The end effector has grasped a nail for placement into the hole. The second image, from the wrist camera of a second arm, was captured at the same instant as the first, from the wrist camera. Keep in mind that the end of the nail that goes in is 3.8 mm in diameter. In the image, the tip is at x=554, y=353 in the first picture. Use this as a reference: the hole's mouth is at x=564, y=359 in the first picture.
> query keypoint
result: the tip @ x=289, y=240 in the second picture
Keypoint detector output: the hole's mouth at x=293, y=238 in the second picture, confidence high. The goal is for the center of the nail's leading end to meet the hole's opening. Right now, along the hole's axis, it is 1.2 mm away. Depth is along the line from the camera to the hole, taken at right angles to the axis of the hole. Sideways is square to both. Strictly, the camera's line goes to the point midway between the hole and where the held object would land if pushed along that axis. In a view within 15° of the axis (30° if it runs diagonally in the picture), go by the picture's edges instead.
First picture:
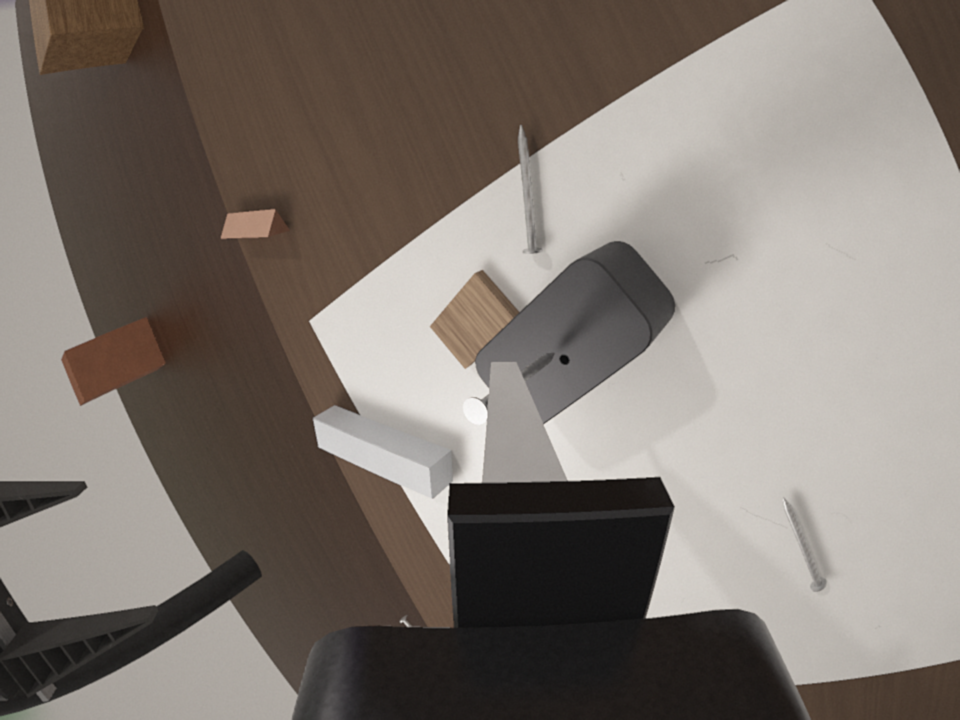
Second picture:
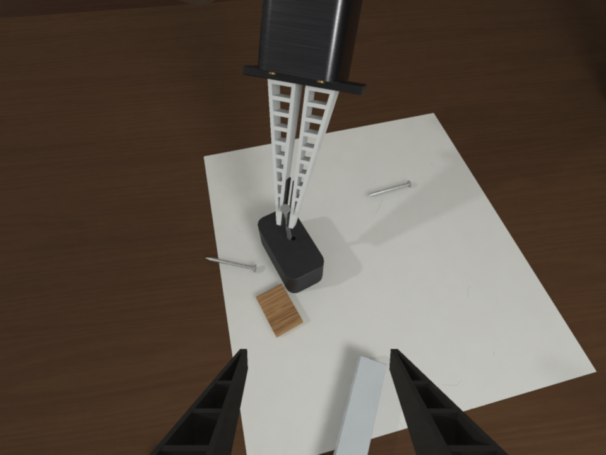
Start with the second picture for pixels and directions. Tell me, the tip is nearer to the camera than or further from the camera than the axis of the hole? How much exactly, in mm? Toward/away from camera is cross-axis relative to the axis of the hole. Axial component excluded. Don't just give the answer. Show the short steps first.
The second picture: tip at x=289, y=240, hole at x=293, y=238
The first picture: tip at x=554, y=353, hole at x=564, y=359
Let g be the gap along the axis, d the offset away from the second picture's camera, and s the offset to the right in the second picture
s ≈ -3.5 mm
In the second picture it looks -1.6 mm out along the axis: 0.49 g + 0.87 d + 0.01 s = -1.6
In the first picture it looks 1.3 mm out along the axis: 0.55 g - 0.75 d + 0.36 s = 1.3
Solving: g = 1.2 mm, d = -2.5 mm
Answer: nearer, 2.5 mm
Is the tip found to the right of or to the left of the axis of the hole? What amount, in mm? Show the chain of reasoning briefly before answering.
Tip at x=289, y=240, hole at x=293, y=238
Gap along the axis ≈ 1.2 mm
Pushed straight in, it lands at x=289, y=240
Its miss has a component of 3.8 px to the left
Scale that way ≈ 1.06 px/mm
Offset = 3.8 / 1.06 = 3.6 mm
Answer: left, 3.6 mm
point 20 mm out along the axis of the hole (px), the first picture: x=539, y=381
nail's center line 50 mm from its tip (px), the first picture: x=479, y=407
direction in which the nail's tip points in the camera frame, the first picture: [0.55, -0.33, 0.77]
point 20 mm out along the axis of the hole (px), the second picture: x=292, y=227
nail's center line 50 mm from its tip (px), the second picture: x=285, y=210
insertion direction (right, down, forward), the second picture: [0.01, 0.51, 0.86]
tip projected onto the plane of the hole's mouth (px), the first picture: x=555, y=351
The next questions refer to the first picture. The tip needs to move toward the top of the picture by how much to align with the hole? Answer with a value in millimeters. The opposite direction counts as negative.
-4.3
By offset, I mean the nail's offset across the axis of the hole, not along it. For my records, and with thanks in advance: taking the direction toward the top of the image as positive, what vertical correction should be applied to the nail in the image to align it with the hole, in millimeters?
-4.3 mm
